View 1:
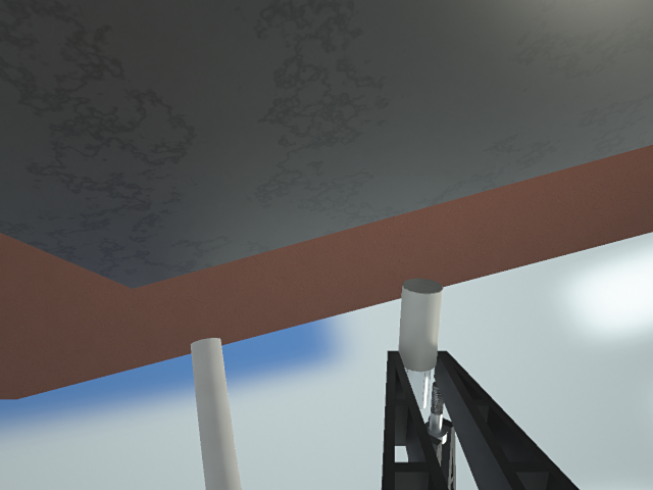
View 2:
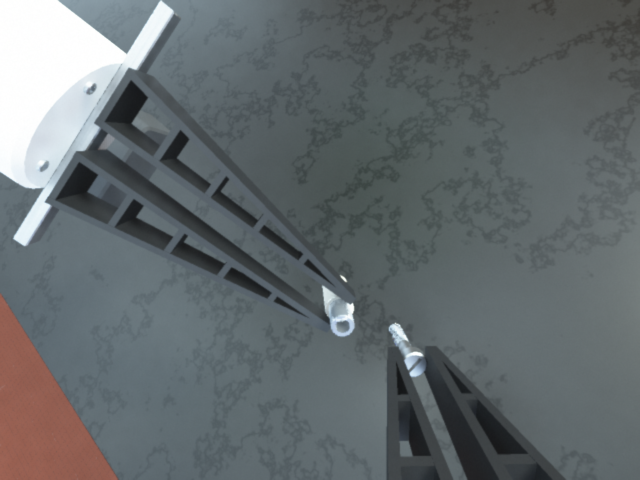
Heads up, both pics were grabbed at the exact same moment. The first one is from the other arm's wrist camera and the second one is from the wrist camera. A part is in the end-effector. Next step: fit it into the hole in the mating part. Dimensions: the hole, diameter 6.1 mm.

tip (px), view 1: (438, 384)
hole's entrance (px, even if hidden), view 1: (413, 401)
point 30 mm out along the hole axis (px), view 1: (408, 468)
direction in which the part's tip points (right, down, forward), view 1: [-0.02, -0.95, -0.32]
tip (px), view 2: (394, 328)
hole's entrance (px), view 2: (342, 326)
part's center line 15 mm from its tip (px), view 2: (405, 348)
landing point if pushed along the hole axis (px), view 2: (392, 323)
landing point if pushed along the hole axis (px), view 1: (439, 374)

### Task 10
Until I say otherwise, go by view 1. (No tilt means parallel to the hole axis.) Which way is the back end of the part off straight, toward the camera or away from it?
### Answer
Away from the camera, by 2°.

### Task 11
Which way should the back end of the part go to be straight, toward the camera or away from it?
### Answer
Toward the camera, by 2°.

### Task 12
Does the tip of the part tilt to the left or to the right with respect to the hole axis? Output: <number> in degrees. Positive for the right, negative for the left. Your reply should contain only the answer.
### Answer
-1

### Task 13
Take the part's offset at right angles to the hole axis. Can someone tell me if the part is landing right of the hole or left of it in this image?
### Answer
It's landing right of it.

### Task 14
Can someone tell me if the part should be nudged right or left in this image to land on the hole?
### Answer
It should be nudged left.

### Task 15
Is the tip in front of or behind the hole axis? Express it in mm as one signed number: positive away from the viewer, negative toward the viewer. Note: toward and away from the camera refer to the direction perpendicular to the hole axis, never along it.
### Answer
19

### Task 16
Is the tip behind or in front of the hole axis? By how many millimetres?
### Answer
19 mm behind

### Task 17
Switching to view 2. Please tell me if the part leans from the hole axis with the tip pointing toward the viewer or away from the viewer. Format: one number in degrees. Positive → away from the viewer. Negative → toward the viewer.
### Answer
-1
